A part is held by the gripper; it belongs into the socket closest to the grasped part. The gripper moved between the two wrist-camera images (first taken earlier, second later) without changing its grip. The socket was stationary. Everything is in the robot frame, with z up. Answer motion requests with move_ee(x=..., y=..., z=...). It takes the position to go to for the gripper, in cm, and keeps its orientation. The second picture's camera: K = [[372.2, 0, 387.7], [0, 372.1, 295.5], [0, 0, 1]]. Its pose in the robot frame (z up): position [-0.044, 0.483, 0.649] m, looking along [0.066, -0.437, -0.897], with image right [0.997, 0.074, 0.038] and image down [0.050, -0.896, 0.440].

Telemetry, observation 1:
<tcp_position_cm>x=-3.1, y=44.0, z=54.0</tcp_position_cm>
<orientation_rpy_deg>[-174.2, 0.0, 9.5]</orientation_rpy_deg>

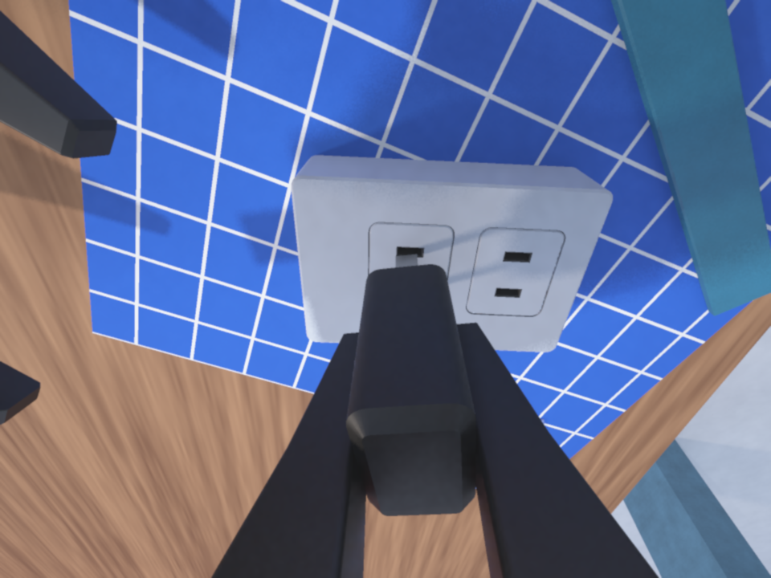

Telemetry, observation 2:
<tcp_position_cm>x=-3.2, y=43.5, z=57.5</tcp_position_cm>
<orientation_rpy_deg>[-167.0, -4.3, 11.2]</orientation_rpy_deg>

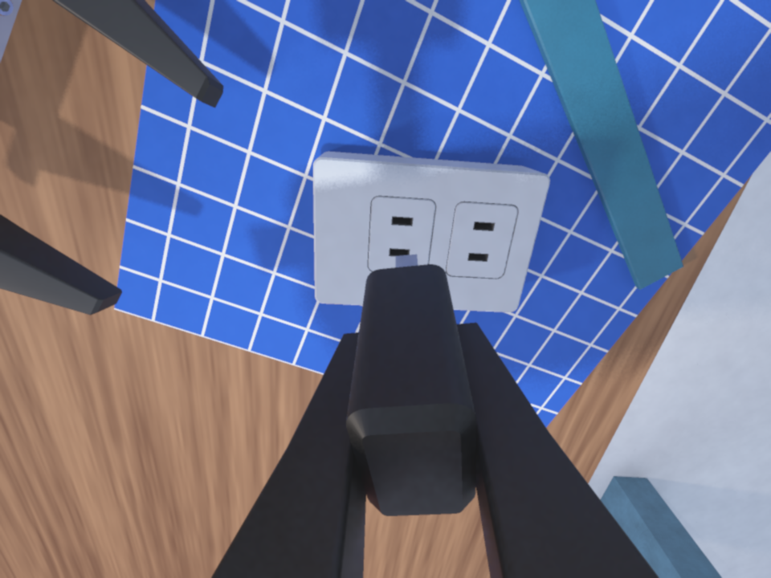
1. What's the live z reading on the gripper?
57.5 cm

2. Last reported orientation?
[-167.0, -4.3, 11.2]

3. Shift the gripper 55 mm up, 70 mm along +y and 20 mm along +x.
move_ee(x=-1.2, y=50.5, z=63.0)
